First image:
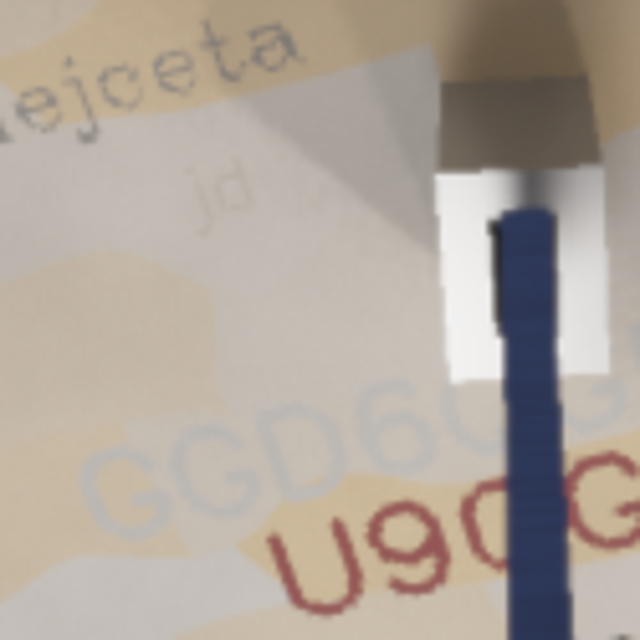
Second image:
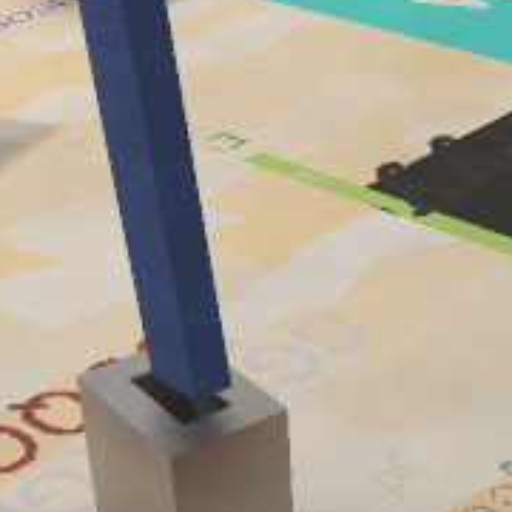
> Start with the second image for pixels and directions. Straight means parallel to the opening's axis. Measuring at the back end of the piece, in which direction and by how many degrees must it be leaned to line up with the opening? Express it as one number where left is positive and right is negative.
-4.5°
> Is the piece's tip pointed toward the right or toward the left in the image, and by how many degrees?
Toward the right, 4.5°
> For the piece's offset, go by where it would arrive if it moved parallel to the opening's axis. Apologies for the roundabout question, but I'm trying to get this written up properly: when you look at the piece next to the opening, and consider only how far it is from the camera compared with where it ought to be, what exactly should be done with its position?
Move it farther from the camera
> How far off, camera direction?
4 mm too close to the camera.
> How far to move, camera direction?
4 mm away from the camera.
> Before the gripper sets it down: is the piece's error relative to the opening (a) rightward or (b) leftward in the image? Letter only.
a
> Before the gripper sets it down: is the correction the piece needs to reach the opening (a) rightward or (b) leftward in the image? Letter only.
b
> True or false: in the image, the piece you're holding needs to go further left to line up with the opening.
True
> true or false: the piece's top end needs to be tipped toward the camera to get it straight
true
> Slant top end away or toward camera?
toward
